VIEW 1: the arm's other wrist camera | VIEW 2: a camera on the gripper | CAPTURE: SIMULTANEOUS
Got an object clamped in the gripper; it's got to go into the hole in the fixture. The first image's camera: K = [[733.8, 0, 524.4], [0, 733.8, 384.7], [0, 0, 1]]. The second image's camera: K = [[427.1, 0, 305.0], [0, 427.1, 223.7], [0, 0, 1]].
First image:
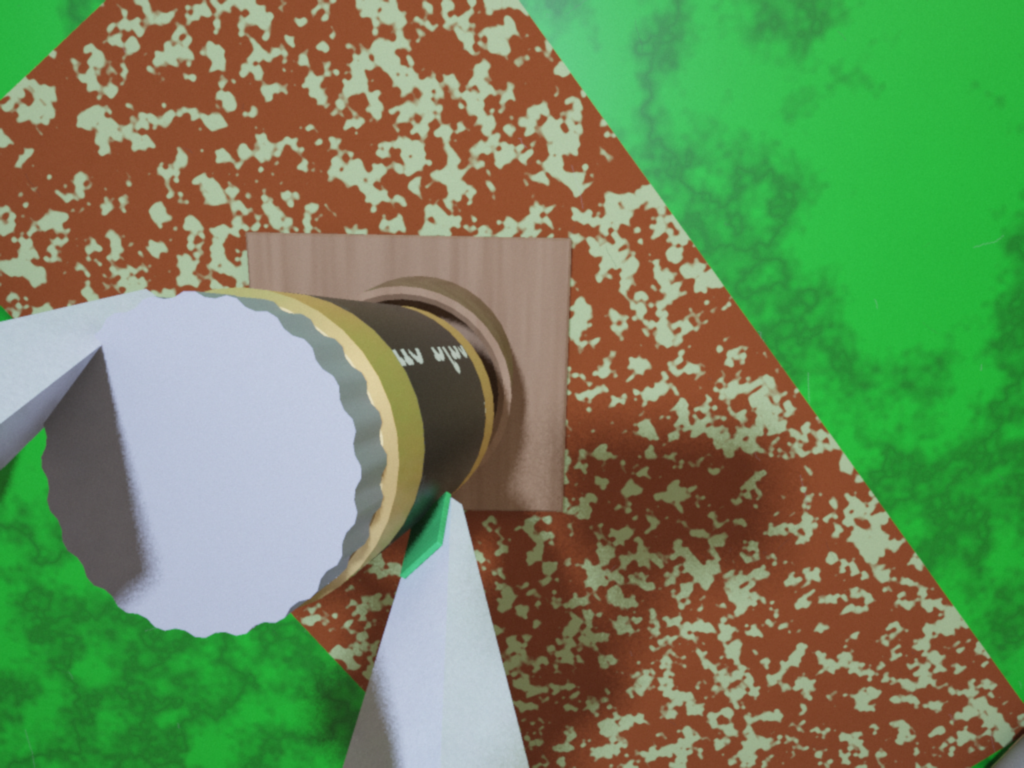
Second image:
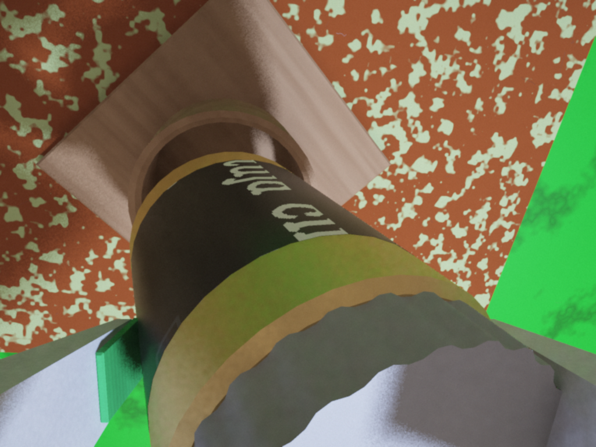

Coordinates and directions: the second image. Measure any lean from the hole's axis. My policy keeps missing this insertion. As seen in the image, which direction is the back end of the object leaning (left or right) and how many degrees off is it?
Right, 13 degrees

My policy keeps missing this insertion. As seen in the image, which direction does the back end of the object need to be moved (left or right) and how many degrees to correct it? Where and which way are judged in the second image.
Left, 13 degrees

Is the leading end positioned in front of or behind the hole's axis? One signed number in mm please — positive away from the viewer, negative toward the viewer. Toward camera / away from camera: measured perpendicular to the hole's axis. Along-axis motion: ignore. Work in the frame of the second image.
3

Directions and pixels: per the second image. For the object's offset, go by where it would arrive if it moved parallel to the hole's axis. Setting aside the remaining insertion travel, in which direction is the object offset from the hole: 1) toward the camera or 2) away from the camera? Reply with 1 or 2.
2
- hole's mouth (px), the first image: (403, 394)
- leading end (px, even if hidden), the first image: (394, 408)
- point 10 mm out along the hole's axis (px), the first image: (398, 401)
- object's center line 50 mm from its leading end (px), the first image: (322, 429)
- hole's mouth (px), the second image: (227, 206)
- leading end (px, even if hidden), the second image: (229, 242)
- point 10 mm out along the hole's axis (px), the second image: (227, 215)
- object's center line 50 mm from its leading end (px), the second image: (281, 325)
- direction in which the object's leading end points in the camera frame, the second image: [-0.39, -0.35, 0.85]
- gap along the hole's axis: 27 mm
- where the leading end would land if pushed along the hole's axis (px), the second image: (228, 213)
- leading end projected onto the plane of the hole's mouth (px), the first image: (408, 387)

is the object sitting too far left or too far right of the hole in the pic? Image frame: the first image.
too far right

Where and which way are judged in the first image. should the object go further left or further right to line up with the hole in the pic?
further left
